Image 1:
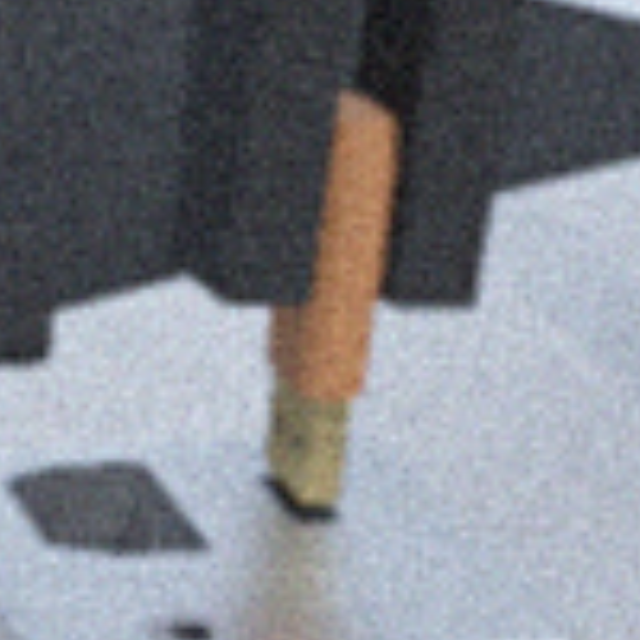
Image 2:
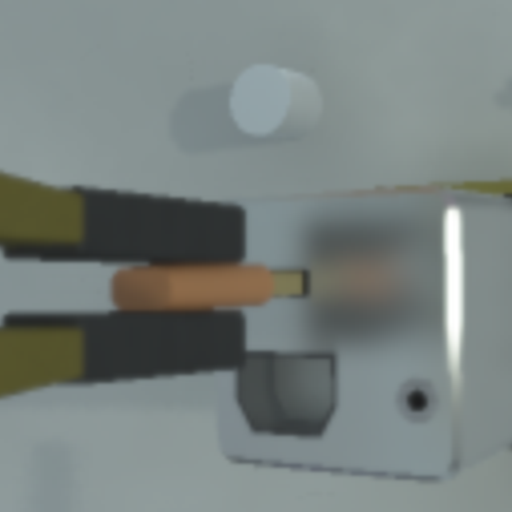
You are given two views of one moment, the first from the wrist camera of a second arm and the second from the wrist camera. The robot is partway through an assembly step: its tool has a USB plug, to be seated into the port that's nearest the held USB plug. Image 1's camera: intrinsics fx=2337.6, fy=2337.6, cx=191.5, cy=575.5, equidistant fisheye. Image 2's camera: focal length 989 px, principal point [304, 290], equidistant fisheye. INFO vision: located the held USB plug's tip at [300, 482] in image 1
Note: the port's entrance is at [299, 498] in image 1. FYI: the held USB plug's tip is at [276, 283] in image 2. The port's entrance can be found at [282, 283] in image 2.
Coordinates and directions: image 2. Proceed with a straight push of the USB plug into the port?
Yes. It's lined up and straight, so slide it straight in.
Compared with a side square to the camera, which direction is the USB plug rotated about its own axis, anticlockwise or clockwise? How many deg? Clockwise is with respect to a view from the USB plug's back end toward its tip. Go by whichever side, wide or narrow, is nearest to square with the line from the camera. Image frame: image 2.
Clockwise, 1 degree
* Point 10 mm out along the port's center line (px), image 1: [309, 411]
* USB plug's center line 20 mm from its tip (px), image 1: [322, 306]
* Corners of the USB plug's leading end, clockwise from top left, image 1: [261, 462], [300, 460], [340, 504], [301, 505]
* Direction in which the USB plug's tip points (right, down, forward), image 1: [-0.09, 0.90, 0.42]
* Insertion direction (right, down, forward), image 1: [-0.09, 0.90, 0.42]
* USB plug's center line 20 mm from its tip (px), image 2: [217, 285]
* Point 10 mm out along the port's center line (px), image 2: [254, 284]
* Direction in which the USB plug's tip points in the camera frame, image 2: [0.52, -0.03, 0.85]
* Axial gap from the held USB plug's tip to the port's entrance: 1.8 mm
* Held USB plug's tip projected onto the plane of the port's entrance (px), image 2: [281, 283]
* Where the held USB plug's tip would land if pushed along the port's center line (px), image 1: [298, 497]
